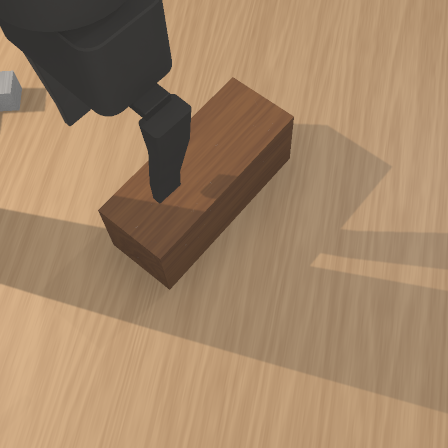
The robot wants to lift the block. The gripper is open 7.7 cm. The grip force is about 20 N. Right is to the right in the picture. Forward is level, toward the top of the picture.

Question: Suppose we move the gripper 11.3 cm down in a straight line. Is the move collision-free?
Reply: No.
